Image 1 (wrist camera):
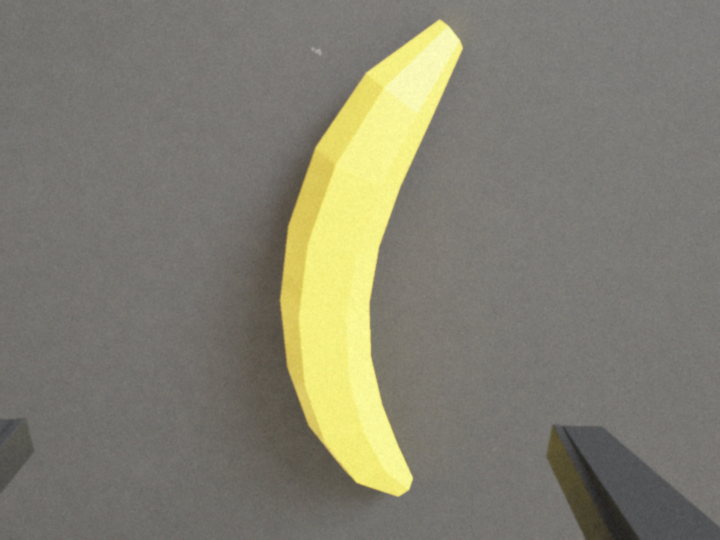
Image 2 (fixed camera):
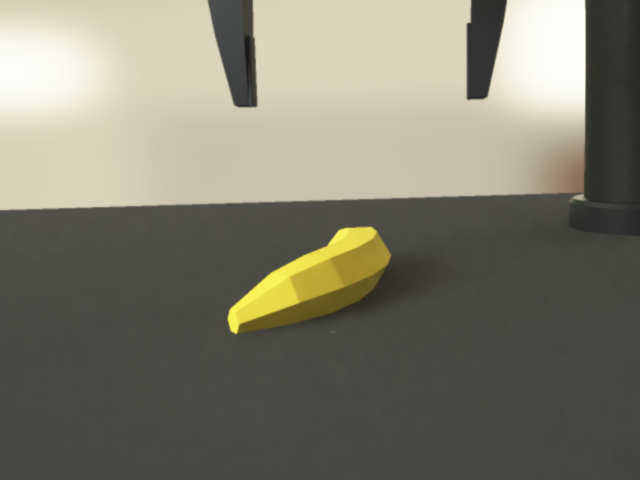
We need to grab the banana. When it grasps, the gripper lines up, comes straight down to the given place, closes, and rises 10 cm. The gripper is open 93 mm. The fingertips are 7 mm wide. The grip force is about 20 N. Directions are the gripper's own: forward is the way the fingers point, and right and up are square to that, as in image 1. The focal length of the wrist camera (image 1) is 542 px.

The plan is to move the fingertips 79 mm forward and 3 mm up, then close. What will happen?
It's held firmly, and lifts cleanly.
